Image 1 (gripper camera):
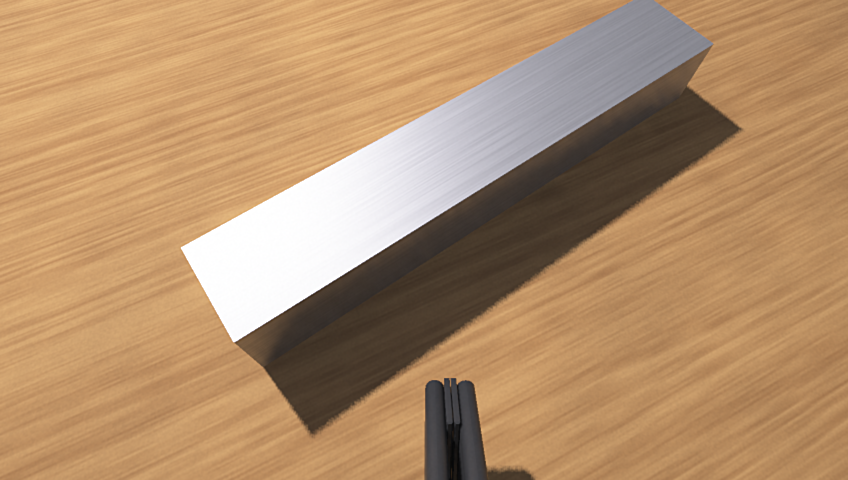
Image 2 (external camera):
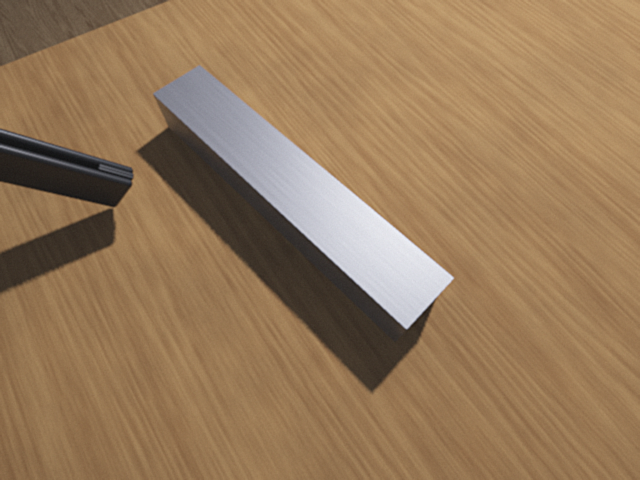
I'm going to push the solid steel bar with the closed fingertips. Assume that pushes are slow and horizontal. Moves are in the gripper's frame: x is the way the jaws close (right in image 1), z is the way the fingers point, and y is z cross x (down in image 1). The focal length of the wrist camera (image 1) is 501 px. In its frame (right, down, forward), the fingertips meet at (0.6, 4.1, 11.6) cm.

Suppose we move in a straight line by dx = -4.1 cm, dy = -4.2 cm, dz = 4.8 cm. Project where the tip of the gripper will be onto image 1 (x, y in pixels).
(302, 185)

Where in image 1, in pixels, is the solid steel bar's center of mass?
(476, 158)

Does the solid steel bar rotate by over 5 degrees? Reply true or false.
true
